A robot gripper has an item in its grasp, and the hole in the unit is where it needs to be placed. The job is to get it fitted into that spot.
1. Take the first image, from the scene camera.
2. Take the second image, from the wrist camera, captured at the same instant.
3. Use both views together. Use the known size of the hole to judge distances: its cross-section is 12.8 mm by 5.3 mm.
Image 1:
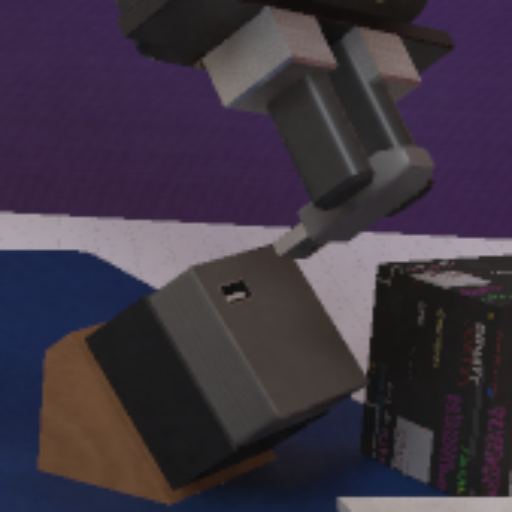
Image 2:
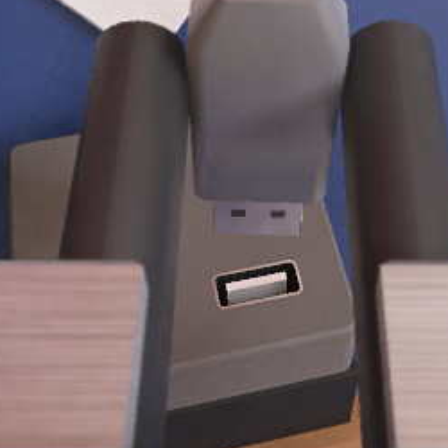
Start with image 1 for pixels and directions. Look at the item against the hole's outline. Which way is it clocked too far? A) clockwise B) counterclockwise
A

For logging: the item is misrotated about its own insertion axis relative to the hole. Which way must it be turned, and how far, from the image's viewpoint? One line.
counterclockwise 12.7 degrees

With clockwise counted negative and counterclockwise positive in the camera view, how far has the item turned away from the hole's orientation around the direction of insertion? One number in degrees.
-12.7°

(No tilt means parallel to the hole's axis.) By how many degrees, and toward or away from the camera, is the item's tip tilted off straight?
2.4 degrees, away from the camera.

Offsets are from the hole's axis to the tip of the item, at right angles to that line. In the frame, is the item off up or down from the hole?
up

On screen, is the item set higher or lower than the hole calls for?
higher

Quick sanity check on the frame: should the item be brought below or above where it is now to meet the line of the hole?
Below
